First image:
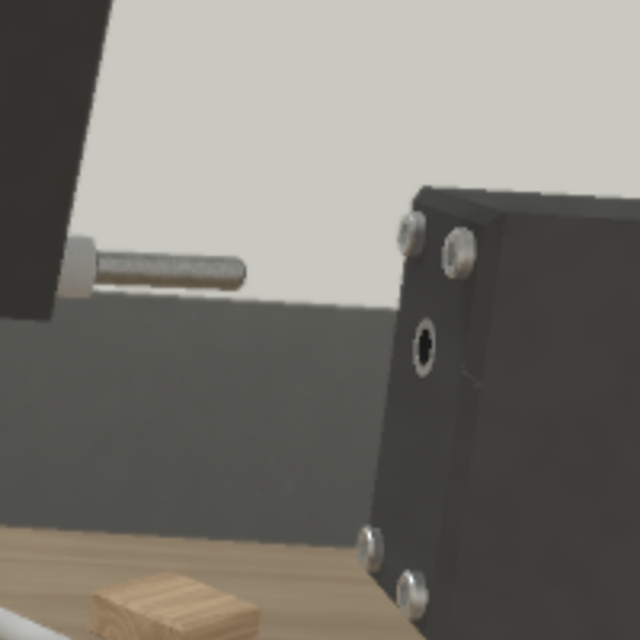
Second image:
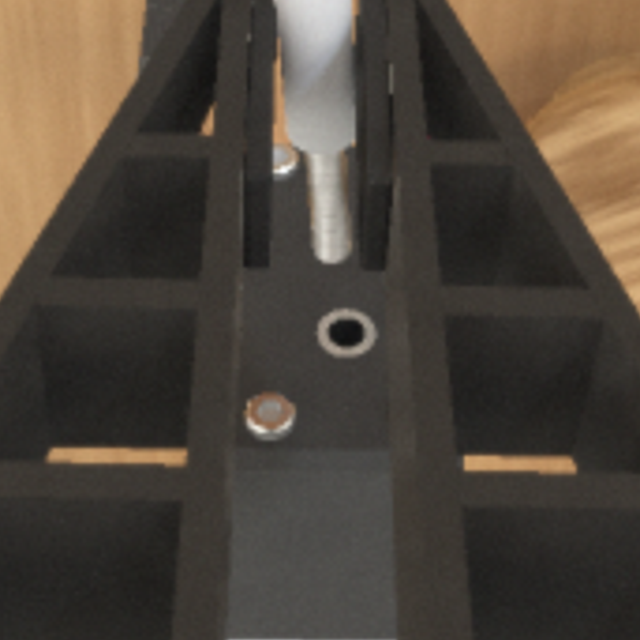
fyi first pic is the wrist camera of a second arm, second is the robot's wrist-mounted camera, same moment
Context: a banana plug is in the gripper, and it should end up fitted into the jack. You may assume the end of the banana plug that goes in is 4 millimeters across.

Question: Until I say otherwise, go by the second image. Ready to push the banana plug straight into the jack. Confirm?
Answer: Not yet. Tilt the banana plug's tail end 4 degrees right, pivoting on its tip. Shift the banana plug 1.8 mm right and 7.8 mm farther from the camera. Then push it straight in.
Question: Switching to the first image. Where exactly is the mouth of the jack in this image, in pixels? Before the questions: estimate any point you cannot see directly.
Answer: (424, 347)
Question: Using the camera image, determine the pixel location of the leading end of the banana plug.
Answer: (242, 274)
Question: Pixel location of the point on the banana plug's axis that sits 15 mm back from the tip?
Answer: (115, 268)
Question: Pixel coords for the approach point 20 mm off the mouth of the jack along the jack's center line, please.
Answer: (255, 336)
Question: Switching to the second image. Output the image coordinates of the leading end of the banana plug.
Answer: (332, 252)
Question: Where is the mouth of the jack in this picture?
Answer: (346, 332)
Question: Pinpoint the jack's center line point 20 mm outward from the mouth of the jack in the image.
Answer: (351, 217)
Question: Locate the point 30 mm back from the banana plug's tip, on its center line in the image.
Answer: (315, 35)
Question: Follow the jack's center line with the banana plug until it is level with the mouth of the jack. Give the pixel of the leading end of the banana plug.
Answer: (328, 386)
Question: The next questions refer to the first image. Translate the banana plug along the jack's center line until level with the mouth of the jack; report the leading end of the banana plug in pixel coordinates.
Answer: (439, 286)
